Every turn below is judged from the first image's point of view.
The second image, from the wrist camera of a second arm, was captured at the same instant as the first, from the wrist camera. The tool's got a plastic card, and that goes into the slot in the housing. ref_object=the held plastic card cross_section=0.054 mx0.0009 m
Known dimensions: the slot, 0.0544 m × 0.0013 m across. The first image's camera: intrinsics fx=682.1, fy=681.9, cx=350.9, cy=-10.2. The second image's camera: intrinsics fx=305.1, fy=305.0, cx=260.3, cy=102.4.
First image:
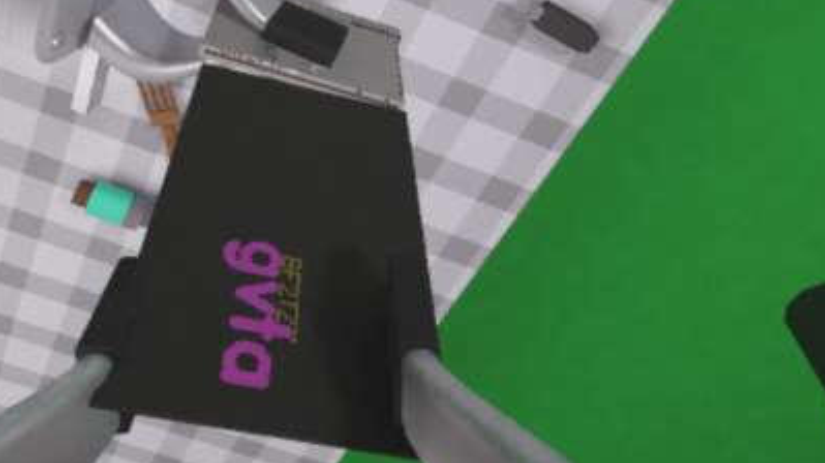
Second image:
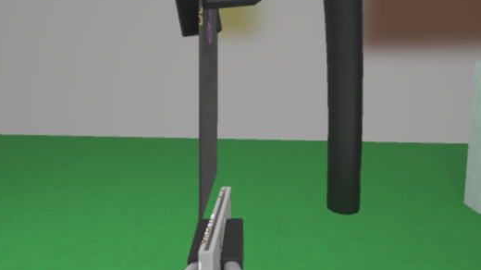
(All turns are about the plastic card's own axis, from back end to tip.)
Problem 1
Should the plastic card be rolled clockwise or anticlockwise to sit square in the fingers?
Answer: Anticlockwise
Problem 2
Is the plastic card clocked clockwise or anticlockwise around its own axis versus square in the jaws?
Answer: Clockwise
